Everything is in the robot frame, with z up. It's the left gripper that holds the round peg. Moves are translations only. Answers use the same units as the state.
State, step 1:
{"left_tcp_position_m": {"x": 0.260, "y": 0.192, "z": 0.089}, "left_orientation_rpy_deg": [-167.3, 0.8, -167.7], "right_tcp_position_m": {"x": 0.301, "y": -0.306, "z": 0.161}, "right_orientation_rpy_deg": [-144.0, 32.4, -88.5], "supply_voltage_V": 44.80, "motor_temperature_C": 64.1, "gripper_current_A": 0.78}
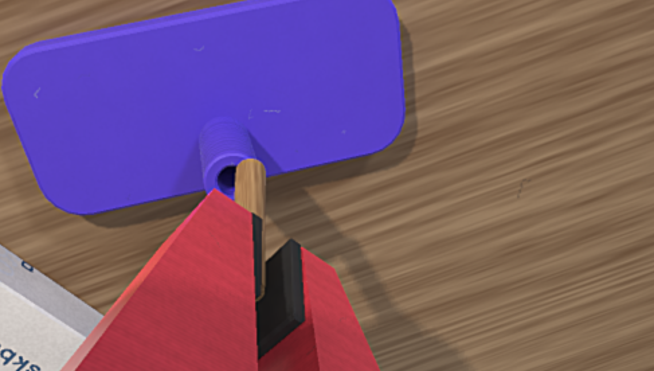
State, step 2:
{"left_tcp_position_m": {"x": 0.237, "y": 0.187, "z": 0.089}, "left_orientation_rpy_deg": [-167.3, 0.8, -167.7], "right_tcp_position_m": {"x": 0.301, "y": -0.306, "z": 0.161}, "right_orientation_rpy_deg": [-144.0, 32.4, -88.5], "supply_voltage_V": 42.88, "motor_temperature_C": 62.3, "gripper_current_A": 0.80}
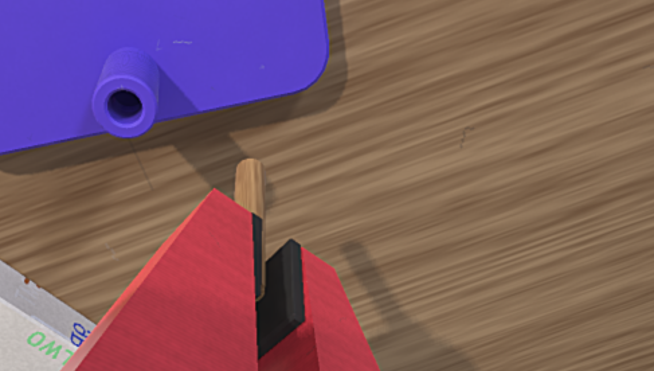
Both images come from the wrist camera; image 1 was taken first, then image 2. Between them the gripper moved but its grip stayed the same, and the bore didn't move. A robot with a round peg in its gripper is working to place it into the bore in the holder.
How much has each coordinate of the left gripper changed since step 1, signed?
{"x": -0.023, "y": -0.005, "z": 0.000}

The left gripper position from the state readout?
{"x": 0.237, "y": 0.187, "z": 0.089}

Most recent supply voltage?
42.88 V

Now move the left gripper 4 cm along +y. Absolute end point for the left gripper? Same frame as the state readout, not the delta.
{"x": 0.237, "y": 0.227, "z": 0.089}
